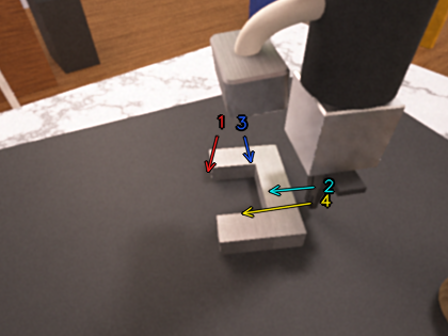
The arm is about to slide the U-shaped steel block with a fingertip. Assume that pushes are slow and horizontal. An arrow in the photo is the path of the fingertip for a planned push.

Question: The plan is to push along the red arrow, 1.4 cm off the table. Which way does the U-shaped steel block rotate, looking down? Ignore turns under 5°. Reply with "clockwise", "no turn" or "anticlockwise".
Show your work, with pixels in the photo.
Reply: The push goes from (217, 136) to (208, 171).
In the photo, it goes mostly down.
The center of mass is at (258, 192).
The push's line passes left of the center of mass.
Pushing down, left of the center of mass, turns it counterclockwise.
Answer: anticlockwise
